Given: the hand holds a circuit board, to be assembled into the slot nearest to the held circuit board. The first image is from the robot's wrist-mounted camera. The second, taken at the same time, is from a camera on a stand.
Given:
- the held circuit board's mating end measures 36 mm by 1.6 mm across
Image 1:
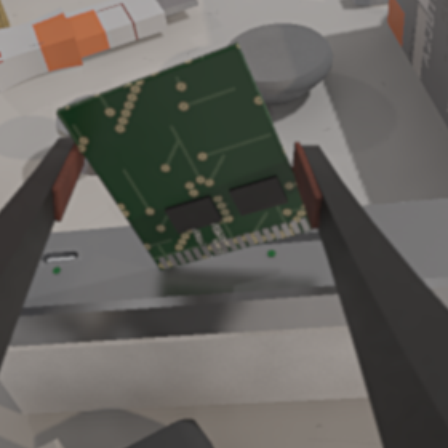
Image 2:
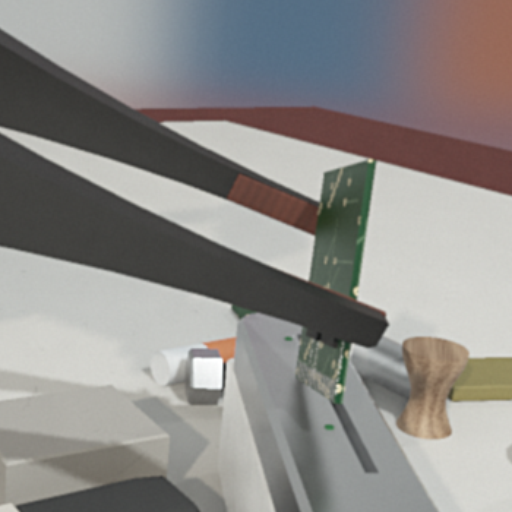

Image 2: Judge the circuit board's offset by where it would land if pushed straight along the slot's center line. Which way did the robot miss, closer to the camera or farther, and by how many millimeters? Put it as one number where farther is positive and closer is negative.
+5.7 mm
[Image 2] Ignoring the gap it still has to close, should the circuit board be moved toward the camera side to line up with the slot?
Yes
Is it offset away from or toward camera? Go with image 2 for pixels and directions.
Away
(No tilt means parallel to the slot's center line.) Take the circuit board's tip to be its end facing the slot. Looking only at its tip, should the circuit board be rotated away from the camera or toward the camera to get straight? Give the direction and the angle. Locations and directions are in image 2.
Away from the camera, 15.9°
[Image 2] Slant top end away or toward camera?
toward
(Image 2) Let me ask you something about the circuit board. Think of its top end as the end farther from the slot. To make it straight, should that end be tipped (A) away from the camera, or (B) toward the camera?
B
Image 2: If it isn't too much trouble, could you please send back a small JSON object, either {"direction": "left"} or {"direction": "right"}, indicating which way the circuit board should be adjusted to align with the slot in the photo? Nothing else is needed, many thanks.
{"direction": "right"}
